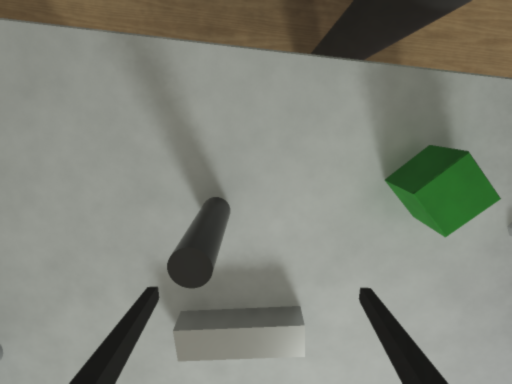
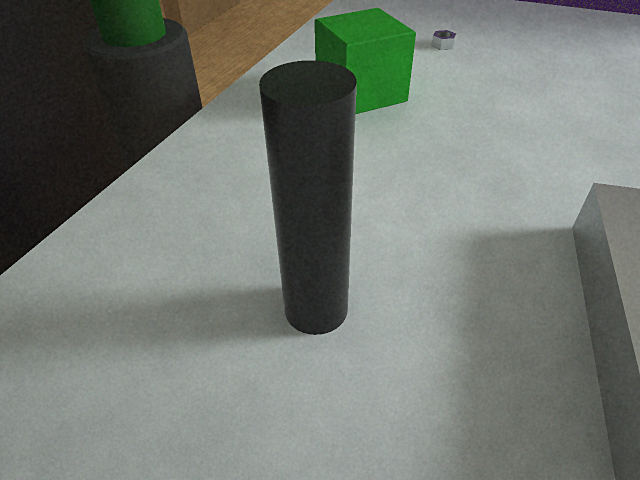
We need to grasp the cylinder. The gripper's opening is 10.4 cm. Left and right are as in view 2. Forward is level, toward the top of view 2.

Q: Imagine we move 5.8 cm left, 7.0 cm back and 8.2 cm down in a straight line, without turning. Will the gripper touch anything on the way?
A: No.
